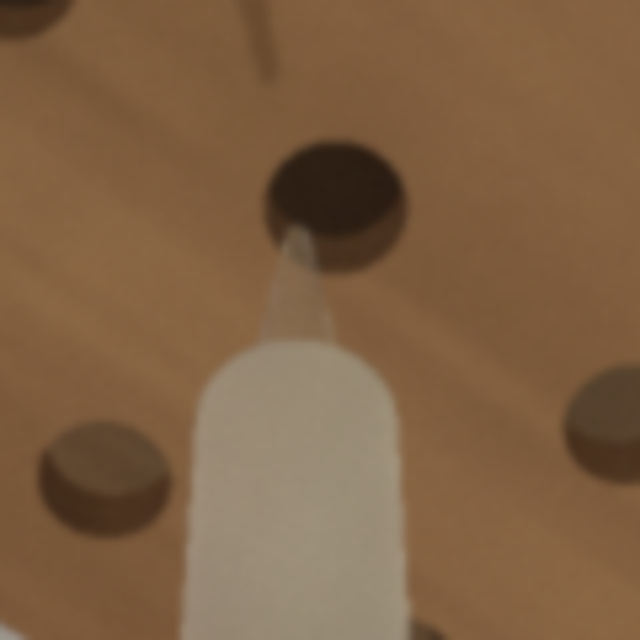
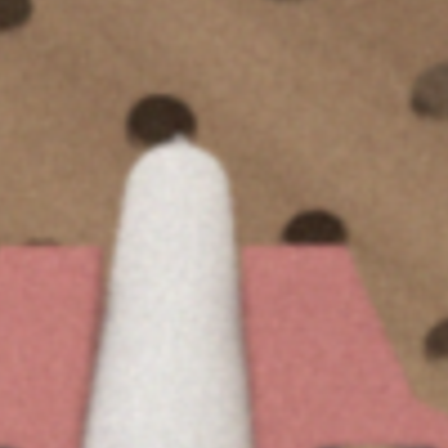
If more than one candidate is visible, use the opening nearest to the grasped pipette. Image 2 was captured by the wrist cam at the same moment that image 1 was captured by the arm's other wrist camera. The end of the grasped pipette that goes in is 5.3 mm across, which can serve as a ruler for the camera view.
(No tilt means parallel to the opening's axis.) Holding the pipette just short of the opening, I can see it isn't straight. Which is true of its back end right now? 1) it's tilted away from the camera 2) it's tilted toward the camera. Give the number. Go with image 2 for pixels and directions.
2
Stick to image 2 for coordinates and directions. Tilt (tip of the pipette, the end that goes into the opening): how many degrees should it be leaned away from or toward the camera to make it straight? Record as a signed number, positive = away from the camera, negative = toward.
-5°
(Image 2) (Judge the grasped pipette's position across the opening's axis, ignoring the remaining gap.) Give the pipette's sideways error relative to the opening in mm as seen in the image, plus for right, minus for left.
+2 mm
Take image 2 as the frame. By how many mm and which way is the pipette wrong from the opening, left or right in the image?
2 mm right
